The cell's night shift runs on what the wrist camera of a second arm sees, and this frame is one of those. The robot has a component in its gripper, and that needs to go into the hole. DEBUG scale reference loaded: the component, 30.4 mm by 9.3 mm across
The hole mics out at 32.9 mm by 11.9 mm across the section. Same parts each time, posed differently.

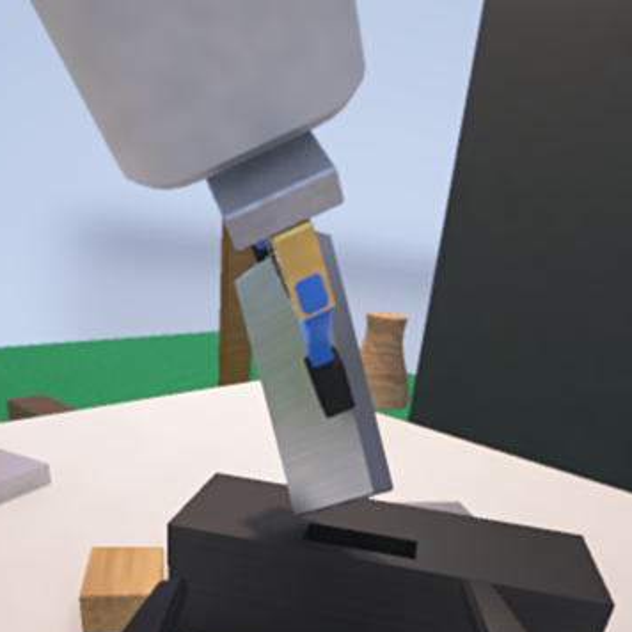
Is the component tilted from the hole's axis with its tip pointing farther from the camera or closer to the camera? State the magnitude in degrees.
25° closer
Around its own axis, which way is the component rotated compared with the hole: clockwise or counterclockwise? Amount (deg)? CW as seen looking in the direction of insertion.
31° clockwise

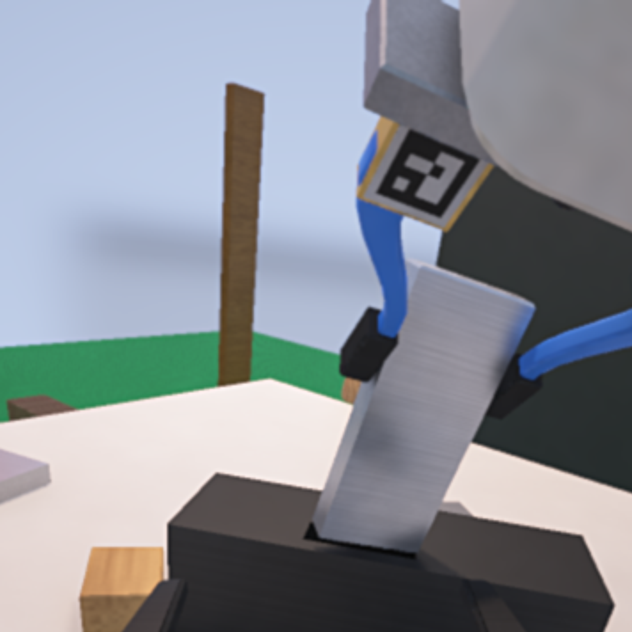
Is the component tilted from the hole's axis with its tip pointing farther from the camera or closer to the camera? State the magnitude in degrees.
1° farther
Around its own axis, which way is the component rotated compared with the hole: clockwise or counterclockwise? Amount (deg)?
23° counterclockwise
